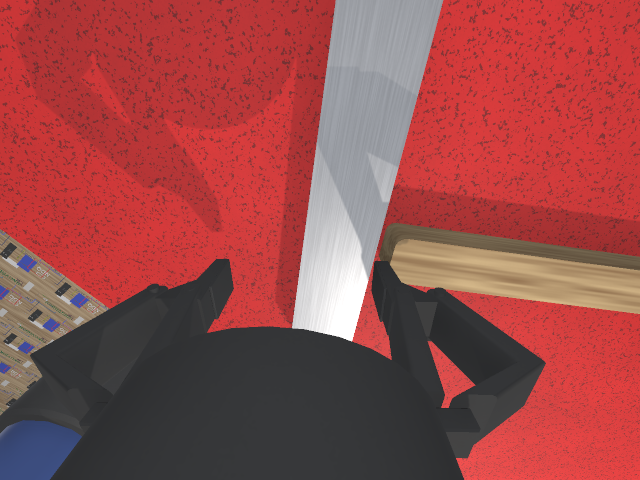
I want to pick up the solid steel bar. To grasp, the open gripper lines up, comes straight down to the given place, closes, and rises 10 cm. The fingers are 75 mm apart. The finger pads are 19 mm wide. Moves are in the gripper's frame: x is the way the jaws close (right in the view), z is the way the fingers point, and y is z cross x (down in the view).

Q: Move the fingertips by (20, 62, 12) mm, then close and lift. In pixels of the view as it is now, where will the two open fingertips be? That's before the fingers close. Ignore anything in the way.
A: (278, 342) and (390, 344)

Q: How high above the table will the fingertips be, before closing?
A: 12 mm

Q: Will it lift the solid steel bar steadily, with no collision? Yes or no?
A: No

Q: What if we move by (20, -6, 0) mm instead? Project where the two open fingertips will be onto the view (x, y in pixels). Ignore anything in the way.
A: (268, 265) and (412, 267)

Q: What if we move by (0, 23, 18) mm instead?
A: (245, 289) and (364, 291)

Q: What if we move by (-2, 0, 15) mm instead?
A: (236, 260) and (364, 262)

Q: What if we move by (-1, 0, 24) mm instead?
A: (242, 253) and (364, 254)
